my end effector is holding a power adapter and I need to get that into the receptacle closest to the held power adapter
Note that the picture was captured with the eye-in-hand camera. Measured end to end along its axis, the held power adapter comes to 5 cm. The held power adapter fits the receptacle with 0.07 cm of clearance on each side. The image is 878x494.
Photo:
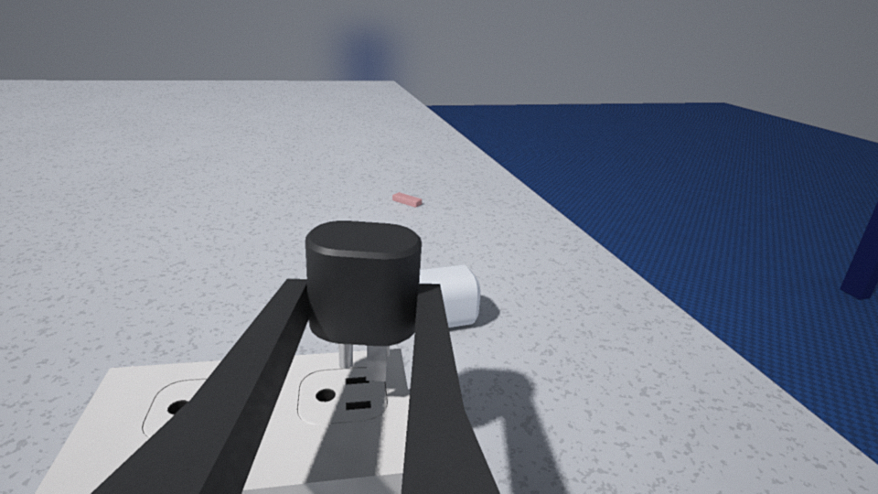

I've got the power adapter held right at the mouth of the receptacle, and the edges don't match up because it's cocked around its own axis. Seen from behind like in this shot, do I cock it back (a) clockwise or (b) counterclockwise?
b
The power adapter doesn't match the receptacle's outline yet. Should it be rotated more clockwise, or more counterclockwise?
It should be rotated more counterclockwise.
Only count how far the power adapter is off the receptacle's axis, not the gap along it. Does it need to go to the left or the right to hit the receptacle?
left
